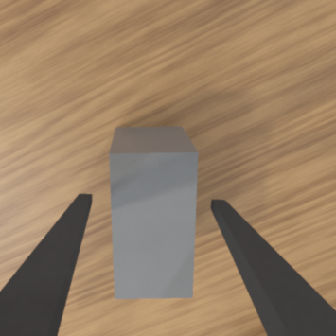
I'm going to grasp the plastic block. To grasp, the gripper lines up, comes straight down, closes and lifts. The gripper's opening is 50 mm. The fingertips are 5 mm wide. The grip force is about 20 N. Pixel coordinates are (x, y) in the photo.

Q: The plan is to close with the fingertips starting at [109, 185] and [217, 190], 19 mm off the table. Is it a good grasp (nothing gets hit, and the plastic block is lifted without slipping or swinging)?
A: Yes.
